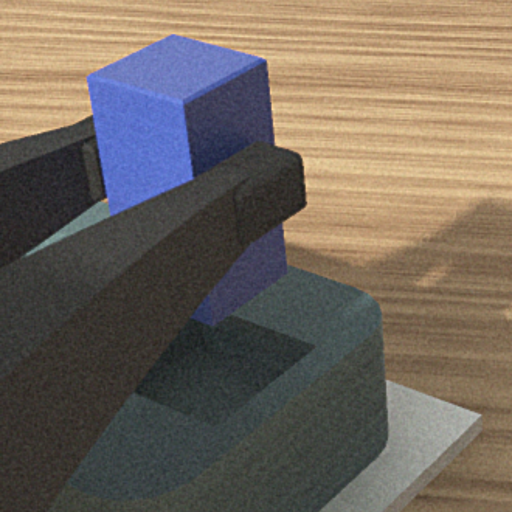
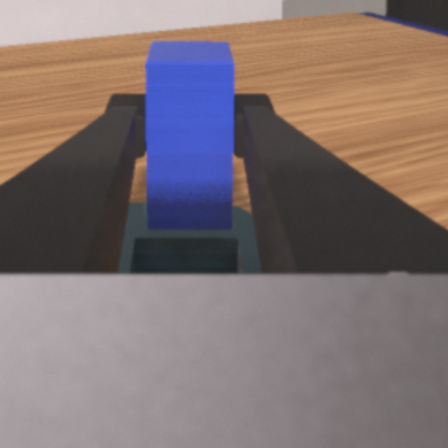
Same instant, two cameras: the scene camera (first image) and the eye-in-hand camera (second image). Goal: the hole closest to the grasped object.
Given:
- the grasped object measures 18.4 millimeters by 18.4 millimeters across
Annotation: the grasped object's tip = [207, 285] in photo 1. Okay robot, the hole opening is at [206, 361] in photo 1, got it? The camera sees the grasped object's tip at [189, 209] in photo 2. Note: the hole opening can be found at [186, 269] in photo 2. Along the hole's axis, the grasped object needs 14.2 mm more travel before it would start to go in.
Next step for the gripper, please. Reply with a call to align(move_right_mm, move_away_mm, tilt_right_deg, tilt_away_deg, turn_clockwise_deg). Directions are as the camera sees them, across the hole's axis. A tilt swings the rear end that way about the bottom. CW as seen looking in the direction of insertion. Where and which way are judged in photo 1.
align(-1.7, -0.5, 0, 0, 0)
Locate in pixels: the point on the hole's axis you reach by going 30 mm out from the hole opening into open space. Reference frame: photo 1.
[184, 201]
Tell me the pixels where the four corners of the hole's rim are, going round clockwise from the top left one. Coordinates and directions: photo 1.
[92, 376], [199, 302], [317, 346], [215, 426]
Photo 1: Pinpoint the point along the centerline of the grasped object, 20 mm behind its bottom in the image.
[192, 174]
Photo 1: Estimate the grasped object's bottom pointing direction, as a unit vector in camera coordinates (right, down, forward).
[0.00, 0.82, 0.57]
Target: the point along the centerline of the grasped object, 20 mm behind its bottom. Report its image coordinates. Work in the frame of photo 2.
[189, 127]
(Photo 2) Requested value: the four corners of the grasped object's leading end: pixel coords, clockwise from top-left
[154, 191], [225, 191], [229, 229], [149, 229]
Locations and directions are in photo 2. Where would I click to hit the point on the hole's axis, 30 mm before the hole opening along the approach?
[186, 147]
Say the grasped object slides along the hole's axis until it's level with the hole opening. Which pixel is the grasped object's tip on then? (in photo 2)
[189, 265]
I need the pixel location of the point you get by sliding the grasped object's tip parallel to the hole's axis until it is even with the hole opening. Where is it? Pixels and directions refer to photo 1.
[216, 357]
